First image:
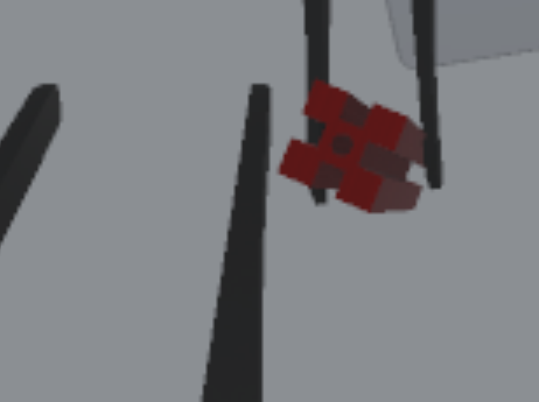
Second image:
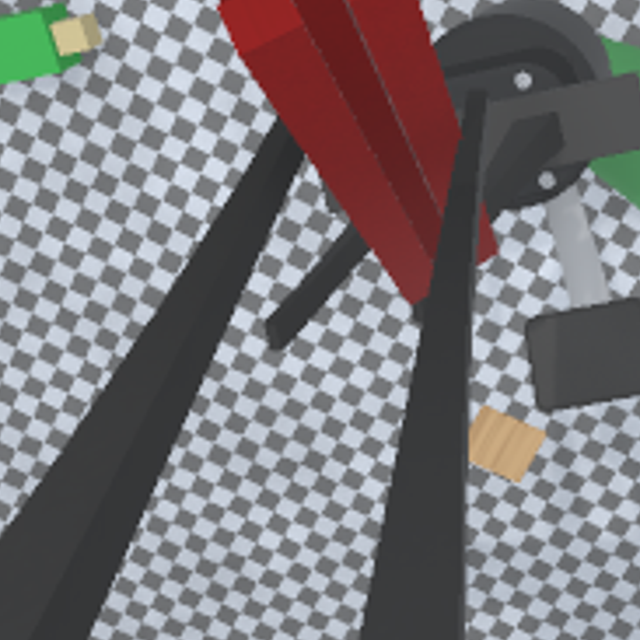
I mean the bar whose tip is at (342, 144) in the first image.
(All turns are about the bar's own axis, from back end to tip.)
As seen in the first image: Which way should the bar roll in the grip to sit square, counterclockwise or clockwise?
counterclockwise
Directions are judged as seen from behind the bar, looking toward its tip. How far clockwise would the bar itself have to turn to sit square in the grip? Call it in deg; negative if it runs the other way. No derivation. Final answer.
30
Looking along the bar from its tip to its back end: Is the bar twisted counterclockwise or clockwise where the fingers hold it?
clockwise
